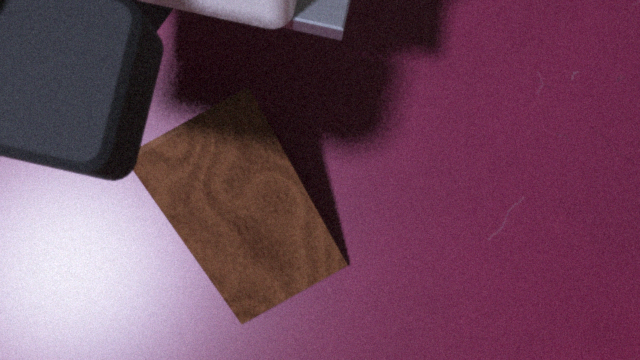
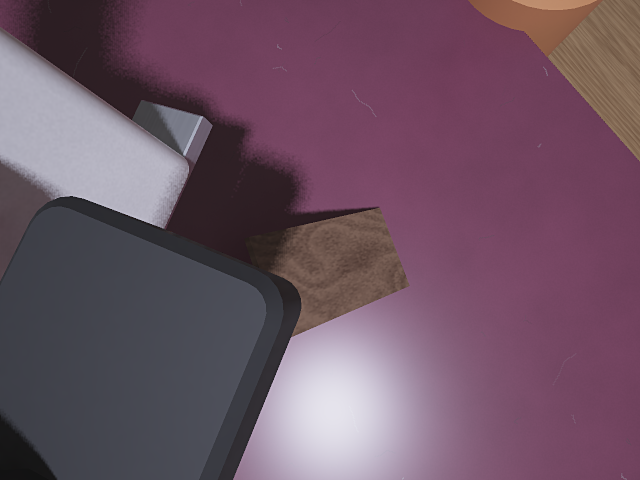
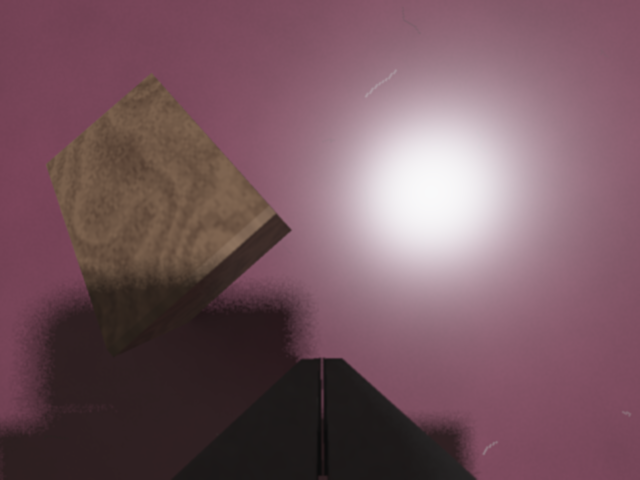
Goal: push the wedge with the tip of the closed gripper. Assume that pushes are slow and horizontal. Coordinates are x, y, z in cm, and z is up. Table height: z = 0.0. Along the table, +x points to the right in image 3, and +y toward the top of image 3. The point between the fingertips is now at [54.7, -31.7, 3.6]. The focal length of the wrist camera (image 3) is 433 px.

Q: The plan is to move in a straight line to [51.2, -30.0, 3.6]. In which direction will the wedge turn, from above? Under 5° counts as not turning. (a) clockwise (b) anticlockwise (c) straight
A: a
